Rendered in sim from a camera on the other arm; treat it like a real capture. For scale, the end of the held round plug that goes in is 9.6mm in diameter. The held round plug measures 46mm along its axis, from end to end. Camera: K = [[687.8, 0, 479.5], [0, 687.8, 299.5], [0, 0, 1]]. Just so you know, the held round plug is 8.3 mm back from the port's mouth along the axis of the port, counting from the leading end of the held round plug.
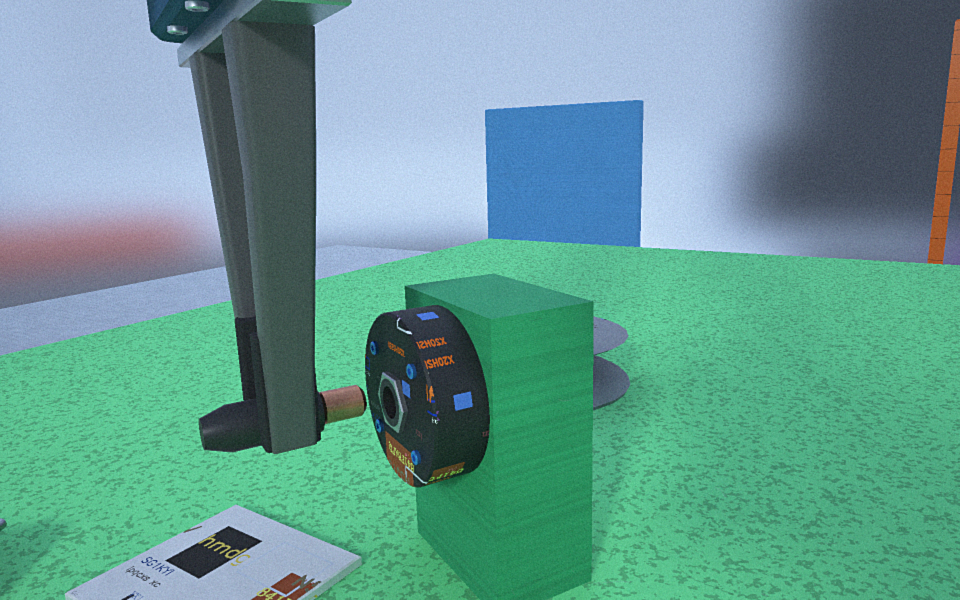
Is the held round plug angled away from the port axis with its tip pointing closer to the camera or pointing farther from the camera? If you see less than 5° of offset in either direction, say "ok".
ok
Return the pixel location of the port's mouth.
[389, 402]
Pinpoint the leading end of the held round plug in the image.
[362, 399]
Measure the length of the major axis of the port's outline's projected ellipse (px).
34
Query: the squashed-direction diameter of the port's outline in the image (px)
12
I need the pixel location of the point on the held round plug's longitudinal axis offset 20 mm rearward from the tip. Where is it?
[297, 413]
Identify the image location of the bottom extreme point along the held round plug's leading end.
[364, 410]
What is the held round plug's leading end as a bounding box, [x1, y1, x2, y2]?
[358, 388, 366, 410]
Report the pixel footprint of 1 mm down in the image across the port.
3.3
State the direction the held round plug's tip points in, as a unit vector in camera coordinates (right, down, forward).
[0.87, -0.13, 0.48]
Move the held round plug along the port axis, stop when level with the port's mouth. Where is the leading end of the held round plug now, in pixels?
[388, 393]
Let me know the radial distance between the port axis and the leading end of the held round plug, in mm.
3
